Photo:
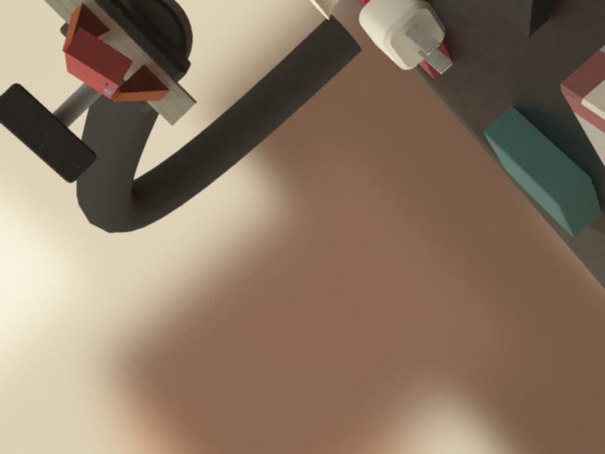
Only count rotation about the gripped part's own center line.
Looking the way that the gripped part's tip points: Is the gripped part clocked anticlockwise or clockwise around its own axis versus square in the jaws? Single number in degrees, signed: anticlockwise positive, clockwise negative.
-13
